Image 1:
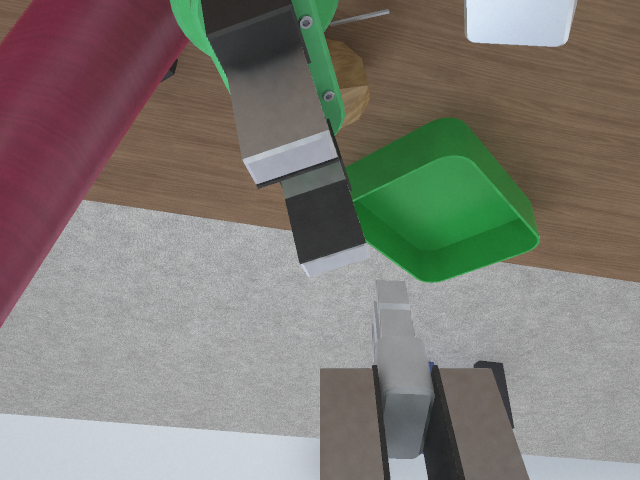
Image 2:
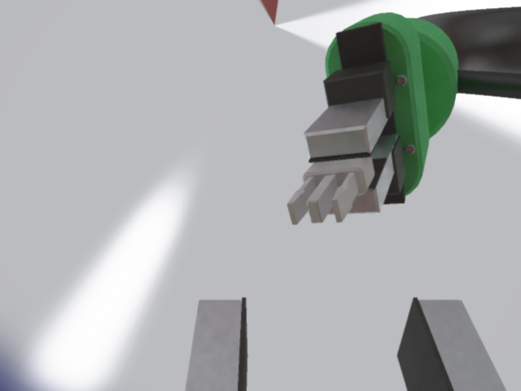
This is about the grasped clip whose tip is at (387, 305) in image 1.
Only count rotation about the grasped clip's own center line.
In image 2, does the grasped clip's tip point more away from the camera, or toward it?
toward

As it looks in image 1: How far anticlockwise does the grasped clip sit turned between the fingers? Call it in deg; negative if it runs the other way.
-2

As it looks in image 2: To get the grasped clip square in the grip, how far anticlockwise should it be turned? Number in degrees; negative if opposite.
-2
